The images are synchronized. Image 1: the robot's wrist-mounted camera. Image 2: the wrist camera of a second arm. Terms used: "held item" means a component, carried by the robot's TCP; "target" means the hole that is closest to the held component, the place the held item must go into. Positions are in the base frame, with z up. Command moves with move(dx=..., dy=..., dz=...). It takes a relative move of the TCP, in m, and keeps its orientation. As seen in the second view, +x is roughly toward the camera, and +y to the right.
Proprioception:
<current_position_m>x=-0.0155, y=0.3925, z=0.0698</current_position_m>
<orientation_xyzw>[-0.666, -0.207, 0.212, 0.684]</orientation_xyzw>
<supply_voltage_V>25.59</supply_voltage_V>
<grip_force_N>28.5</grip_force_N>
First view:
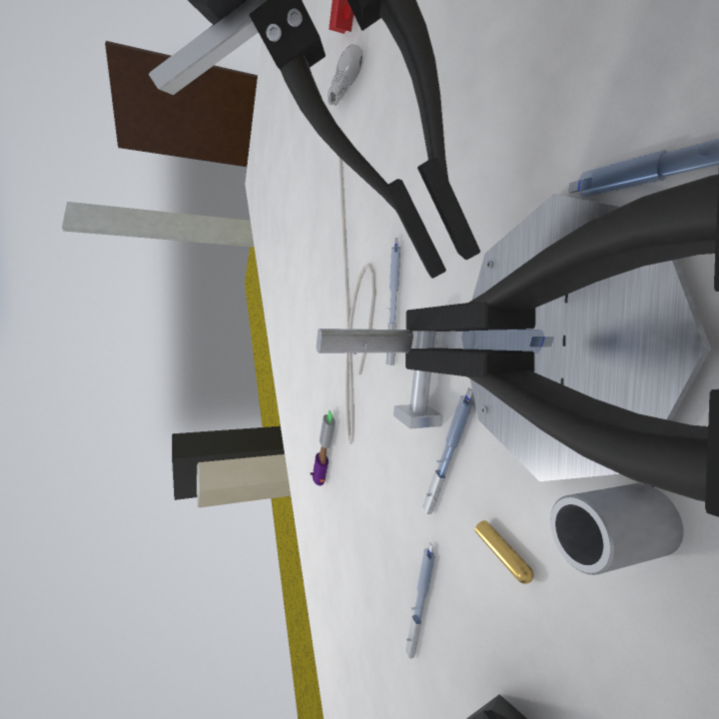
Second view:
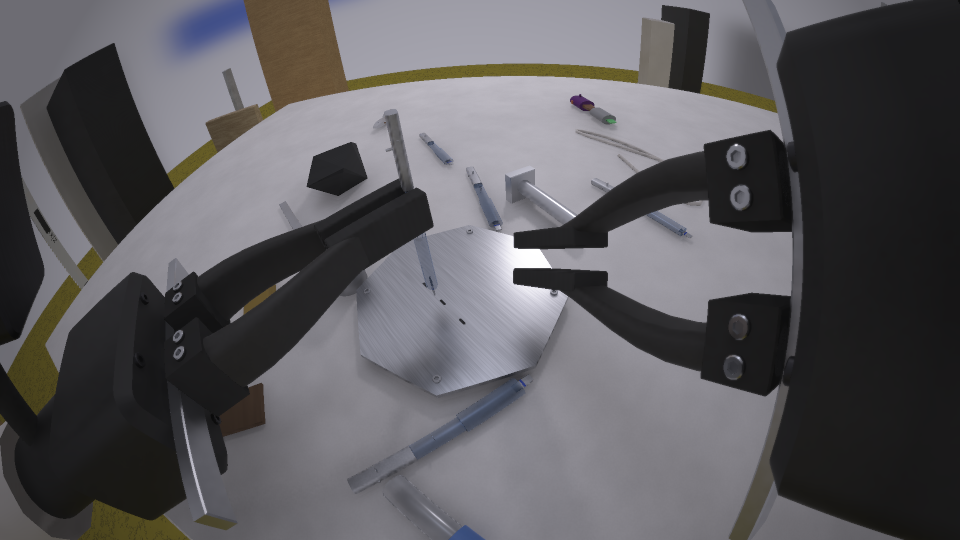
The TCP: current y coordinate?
0.3925

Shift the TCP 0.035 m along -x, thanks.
move(dx=-0.0350, dy=0.0000, dz=0.0000)

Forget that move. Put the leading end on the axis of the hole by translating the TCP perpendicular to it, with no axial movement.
move(dx=-0.0015, dy=0.0029, dz=0.0000)

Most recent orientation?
[-0.666, -0.207, 0.212, 0.684]
